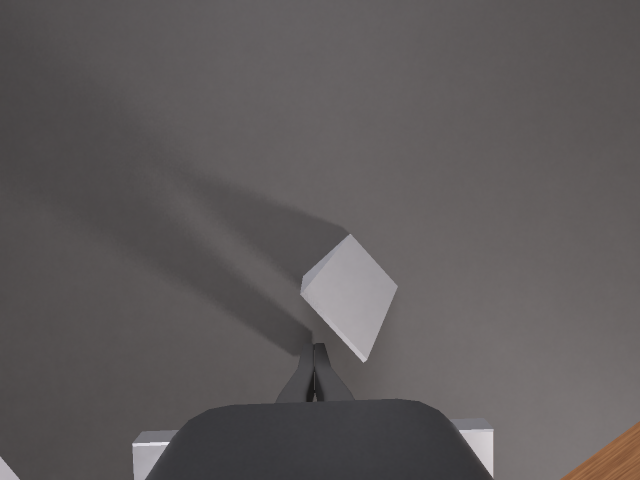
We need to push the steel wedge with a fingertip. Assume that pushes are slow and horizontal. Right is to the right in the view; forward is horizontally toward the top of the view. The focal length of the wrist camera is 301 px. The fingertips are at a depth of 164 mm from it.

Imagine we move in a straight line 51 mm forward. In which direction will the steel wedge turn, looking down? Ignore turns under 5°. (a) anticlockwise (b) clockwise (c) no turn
b
